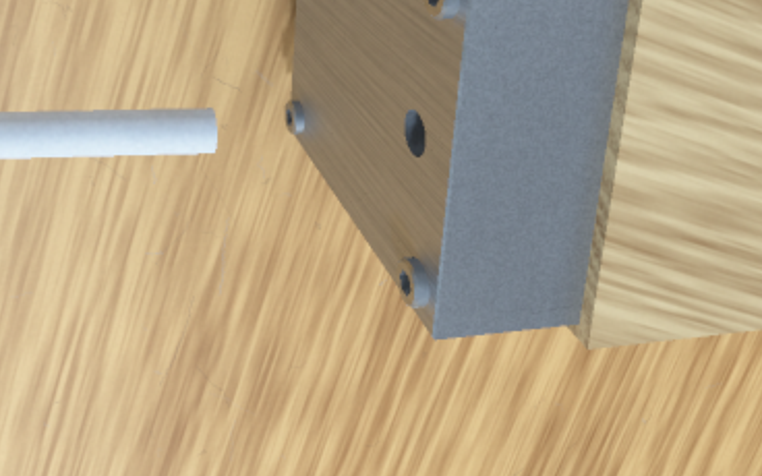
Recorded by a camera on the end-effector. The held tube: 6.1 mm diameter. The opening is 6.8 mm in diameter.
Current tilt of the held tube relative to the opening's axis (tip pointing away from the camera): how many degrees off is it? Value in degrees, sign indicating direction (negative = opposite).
-1

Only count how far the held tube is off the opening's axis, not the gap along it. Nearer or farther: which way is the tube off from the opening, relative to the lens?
Nearer

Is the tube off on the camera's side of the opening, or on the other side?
the camera's side

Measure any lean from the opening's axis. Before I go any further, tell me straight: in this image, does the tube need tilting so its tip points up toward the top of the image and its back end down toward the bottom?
Yes

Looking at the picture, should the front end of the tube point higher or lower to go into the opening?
higher

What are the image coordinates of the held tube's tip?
[212, 130]

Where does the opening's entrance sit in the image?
[414, 133]

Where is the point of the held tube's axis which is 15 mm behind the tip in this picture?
[104, 132]

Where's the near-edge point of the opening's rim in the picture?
[425, 132]

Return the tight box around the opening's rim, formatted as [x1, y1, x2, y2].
[404, 109, 425, 157]

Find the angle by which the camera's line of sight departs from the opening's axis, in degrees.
65 degrees

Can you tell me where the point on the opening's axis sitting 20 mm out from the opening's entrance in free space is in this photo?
[281, 142]

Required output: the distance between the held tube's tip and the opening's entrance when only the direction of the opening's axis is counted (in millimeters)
30 mm

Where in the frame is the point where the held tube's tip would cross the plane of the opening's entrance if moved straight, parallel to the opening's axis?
[416, 116]
